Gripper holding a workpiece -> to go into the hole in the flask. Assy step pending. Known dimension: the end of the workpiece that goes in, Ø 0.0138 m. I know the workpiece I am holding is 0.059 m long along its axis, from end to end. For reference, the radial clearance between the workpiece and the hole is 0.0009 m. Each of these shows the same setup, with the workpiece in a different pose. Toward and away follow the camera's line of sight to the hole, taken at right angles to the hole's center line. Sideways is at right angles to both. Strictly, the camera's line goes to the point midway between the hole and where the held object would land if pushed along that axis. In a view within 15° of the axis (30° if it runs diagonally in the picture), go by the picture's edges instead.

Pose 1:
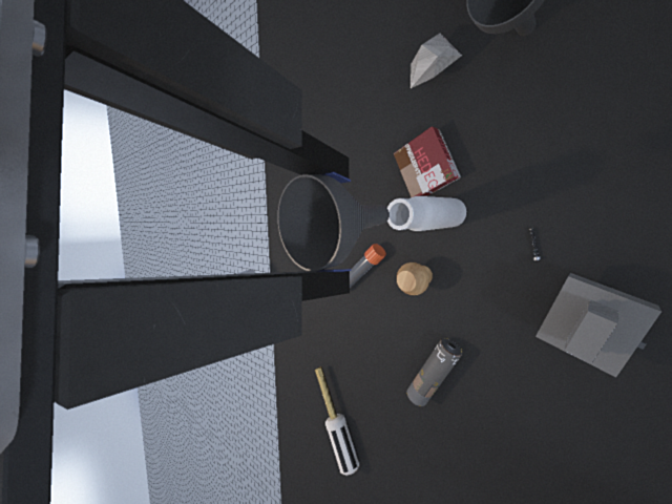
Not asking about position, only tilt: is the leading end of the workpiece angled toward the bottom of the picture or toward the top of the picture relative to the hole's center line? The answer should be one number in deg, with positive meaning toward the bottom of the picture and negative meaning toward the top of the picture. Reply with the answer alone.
-3

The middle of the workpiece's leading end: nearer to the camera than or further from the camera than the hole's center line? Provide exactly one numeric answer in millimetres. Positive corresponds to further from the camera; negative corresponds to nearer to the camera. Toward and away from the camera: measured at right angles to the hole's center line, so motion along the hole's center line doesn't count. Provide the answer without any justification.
-4

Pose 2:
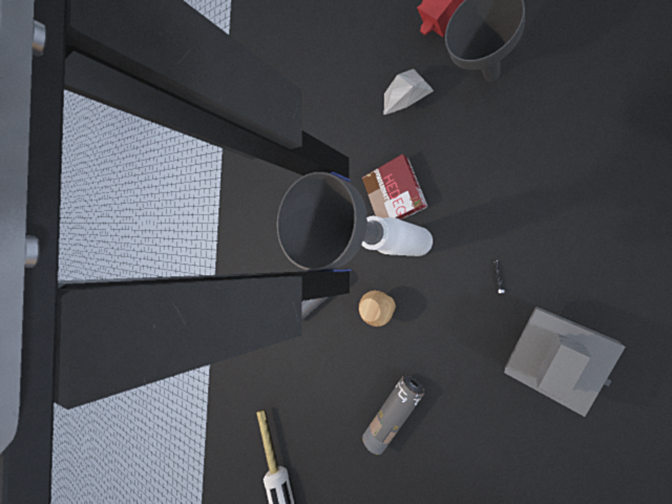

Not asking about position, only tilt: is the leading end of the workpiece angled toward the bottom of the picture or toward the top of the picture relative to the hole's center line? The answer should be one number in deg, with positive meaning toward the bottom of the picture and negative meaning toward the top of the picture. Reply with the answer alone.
0

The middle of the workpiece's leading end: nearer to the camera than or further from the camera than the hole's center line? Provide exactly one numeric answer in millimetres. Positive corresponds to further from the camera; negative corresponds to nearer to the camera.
0

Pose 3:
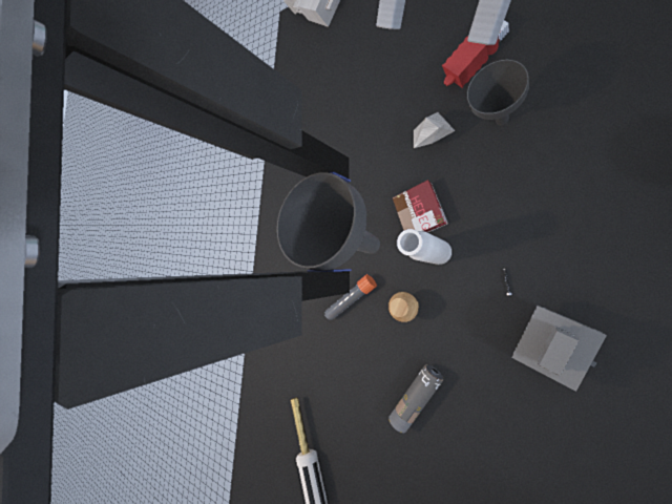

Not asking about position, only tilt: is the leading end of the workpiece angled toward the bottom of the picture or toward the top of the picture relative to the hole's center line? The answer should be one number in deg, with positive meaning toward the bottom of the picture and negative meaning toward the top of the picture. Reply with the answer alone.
+5

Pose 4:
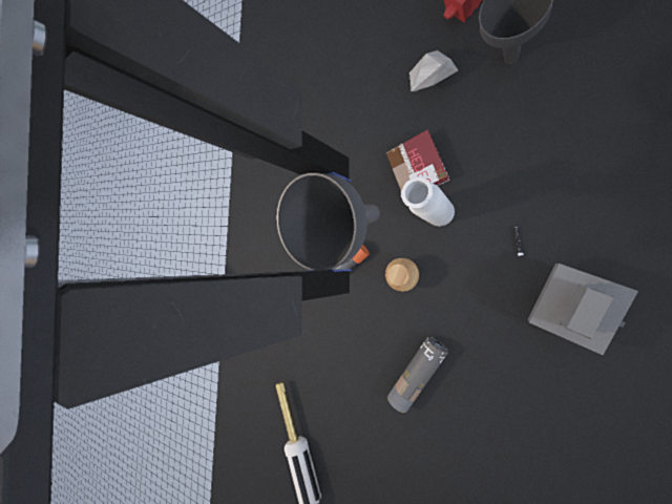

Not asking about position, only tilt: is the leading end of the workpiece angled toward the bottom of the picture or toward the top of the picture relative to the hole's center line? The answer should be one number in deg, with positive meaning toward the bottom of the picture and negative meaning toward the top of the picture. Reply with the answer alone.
-13

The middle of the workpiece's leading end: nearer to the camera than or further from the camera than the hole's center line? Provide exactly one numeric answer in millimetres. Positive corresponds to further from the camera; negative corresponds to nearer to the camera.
+8
